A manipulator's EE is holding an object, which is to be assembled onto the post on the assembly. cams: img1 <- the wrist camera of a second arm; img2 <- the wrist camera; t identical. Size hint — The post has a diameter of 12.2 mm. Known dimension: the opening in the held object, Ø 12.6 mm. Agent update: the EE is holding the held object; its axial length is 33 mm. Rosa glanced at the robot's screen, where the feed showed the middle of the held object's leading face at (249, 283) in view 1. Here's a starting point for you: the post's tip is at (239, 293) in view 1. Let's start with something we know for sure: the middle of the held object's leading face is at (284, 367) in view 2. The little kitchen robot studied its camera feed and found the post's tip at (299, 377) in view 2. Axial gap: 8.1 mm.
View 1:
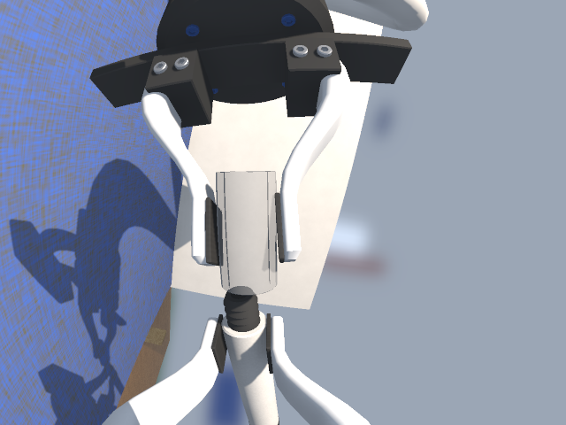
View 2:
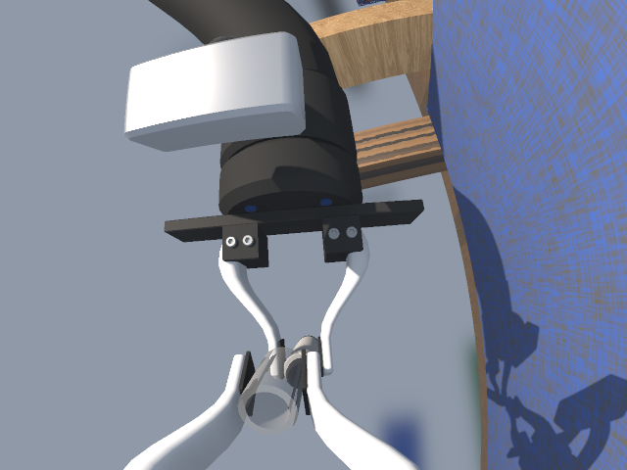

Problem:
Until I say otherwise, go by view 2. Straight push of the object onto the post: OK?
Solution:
No. Tilt the object's back end 11 degrees up in the image, pivoting on its leading end. Move the object 5 mm right and 6 mm down in the image. Then slide it straight on.
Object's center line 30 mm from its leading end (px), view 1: (245, 183)
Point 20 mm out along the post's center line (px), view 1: (231, 240)
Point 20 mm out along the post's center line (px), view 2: (295, 389)
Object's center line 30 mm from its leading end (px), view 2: (269, 405)
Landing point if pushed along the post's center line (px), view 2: (286, 363)
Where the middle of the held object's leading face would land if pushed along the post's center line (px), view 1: (252, 304)
